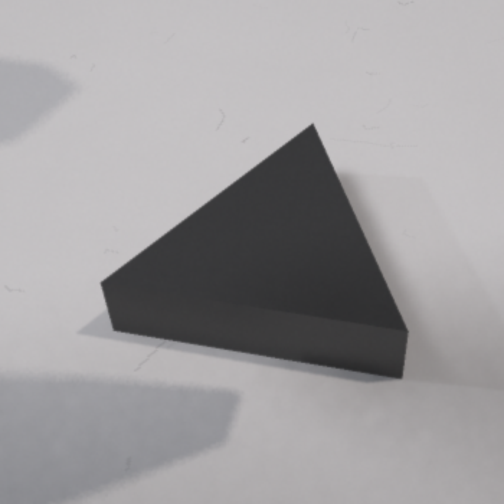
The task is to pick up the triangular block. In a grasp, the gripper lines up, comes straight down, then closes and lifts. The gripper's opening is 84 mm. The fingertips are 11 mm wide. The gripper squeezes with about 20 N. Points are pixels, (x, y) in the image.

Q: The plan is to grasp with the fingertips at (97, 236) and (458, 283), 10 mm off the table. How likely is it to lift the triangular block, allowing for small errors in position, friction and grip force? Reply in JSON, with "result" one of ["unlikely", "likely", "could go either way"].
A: {"result": "could go either way"}
